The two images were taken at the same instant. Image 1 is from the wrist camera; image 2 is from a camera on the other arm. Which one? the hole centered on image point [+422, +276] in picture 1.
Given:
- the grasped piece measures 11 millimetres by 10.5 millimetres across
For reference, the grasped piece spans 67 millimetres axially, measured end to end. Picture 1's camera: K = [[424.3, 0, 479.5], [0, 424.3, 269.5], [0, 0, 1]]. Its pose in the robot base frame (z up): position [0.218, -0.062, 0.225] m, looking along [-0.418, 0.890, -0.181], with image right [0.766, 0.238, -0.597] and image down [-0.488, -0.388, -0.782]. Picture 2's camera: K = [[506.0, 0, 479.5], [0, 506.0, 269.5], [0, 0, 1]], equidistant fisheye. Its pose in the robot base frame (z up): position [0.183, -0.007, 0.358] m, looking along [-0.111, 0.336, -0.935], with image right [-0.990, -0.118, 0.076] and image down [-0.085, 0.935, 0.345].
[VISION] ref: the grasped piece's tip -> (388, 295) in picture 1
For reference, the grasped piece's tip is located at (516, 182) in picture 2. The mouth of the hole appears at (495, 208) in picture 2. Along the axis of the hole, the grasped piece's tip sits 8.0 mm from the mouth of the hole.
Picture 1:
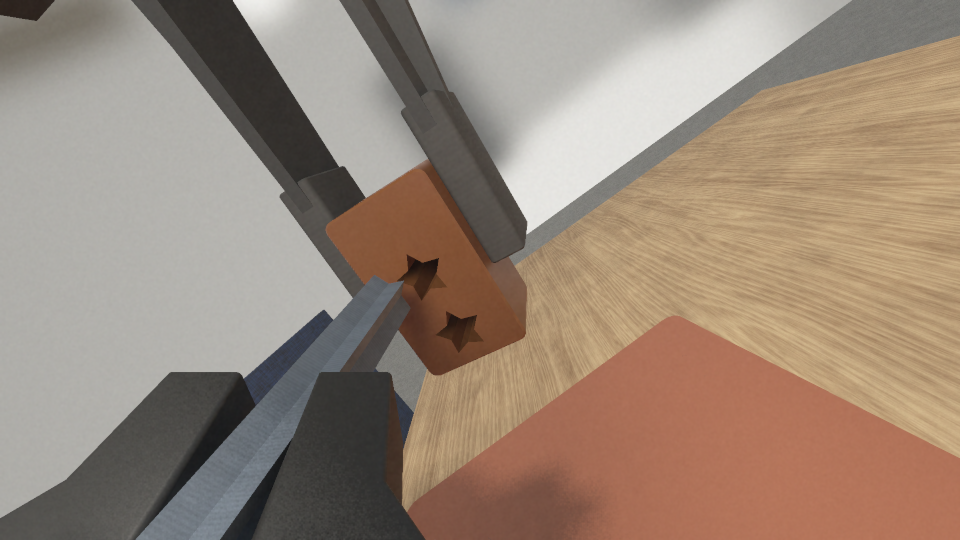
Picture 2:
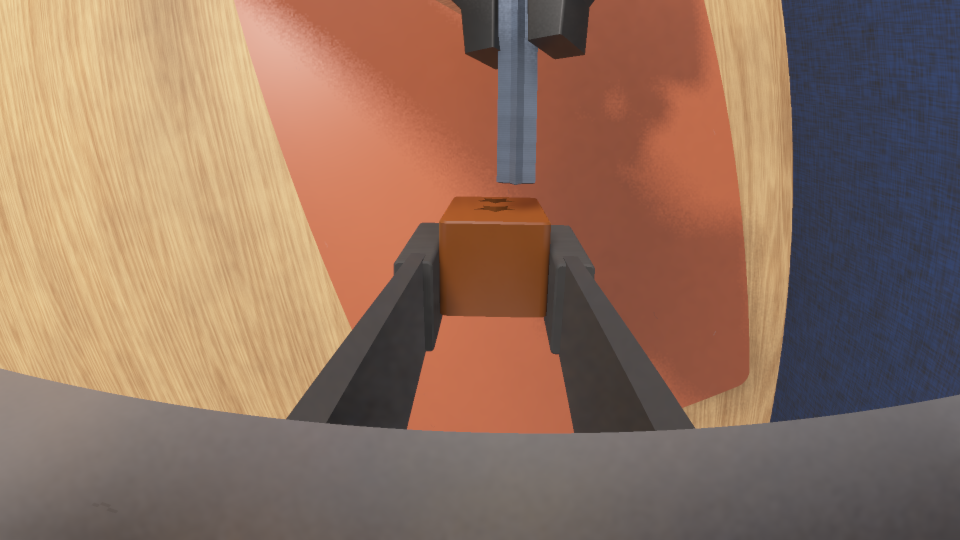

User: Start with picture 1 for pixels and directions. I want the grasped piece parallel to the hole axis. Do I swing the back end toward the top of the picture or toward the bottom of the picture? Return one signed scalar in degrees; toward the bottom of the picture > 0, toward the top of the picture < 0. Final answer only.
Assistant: 1.0
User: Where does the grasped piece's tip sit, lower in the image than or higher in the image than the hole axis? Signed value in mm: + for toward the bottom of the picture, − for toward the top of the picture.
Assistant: 1.5
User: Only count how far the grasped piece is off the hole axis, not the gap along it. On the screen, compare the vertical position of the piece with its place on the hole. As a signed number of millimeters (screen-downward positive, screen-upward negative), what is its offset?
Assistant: +1.5 mm
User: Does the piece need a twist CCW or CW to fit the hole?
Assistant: It needs a 4.4° twist CCW.
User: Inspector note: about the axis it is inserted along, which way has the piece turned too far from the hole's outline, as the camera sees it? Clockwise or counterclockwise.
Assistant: clockwise
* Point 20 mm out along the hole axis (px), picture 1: (398, 317)
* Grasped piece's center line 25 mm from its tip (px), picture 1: (341, 358)
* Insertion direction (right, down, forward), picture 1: [0.11, -0.39, 0.91]
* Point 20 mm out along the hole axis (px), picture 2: (496, 140)
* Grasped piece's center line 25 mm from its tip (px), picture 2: (517, 96)
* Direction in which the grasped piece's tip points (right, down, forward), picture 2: [-0.01, 0.96, 0.29]
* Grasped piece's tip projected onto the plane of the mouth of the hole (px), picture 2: (515, 209)
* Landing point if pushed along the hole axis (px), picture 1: (398, 280)
